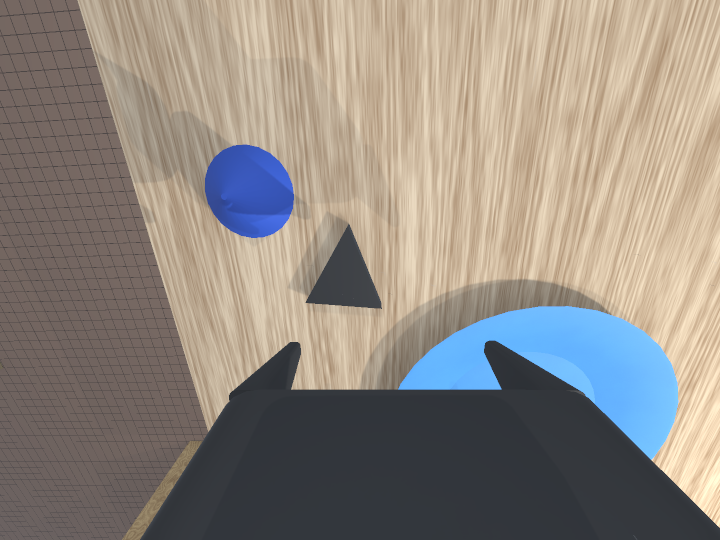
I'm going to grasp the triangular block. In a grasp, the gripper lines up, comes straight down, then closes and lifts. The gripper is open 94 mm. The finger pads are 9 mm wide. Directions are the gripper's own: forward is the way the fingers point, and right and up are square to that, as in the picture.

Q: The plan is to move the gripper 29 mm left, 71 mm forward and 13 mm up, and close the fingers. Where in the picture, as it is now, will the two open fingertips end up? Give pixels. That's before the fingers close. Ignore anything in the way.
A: (284, 277) and (408, 275)

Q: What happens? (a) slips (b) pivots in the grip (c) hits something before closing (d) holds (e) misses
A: a

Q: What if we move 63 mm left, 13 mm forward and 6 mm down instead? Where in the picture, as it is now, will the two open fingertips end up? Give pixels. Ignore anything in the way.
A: (199, 343) and (361, 343)

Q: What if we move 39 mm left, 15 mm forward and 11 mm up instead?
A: (237, 315) and (403, 313)
